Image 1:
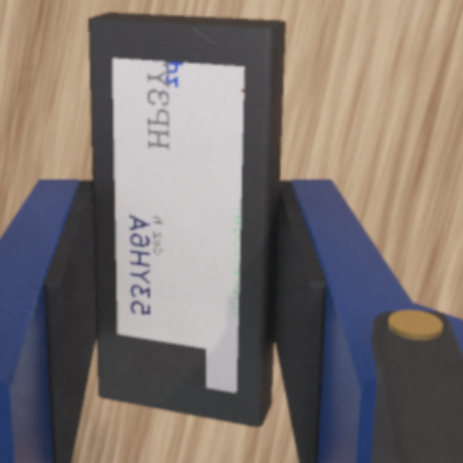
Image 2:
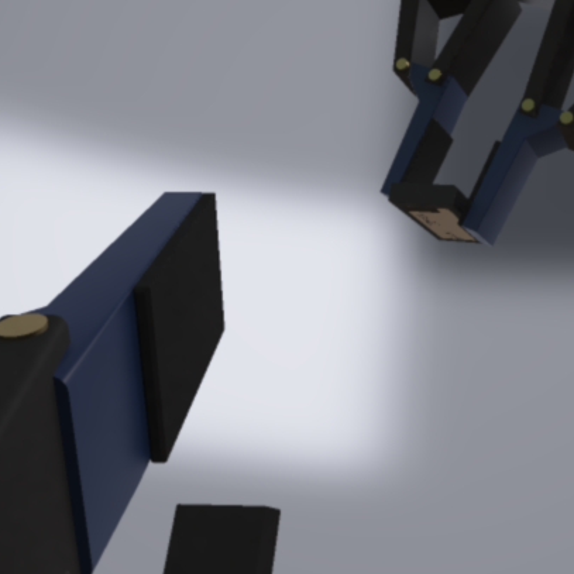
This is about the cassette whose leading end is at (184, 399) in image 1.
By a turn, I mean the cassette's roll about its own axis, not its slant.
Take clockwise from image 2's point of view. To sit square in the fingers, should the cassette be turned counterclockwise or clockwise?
Clockwise
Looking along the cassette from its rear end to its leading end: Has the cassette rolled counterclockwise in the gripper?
No
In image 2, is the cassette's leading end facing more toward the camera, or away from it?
Toward
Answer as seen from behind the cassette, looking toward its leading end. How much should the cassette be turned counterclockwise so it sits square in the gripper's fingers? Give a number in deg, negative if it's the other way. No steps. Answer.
18.1
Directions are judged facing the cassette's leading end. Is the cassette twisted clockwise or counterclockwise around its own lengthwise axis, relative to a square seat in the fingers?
Counterclockwise
